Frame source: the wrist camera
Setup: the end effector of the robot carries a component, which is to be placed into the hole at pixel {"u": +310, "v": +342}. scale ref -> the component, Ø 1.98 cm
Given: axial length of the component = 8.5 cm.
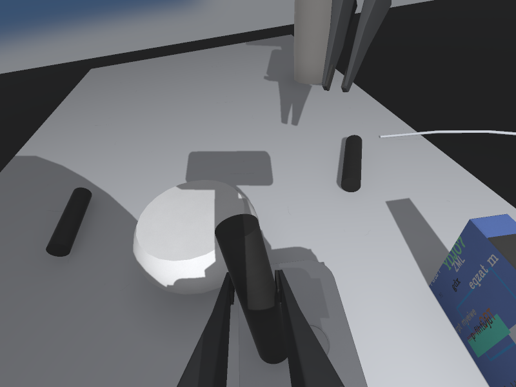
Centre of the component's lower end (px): [274, 346]
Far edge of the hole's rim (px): [308, 324]
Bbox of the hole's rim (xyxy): [292, 324, 328, 362]
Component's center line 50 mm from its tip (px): [254, 283]
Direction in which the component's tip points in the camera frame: [0.22, 0.87, 0.44]
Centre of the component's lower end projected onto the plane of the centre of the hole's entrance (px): [274, 348]
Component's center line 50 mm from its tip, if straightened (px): [267, 306]
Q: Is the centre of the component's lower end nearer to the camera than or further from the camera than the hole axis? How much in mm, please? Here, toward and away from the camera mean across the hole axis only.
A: Nearer, 3.0 mm
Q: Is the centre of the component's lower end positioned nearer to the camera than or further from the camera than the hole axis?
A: Nearer
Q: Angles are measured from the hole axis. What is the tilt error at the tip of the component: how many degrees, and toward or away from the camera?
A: 15° toward the camera
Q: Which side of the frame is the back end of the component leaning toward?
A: Left
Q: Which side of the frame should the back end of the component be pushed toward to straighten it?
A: Right
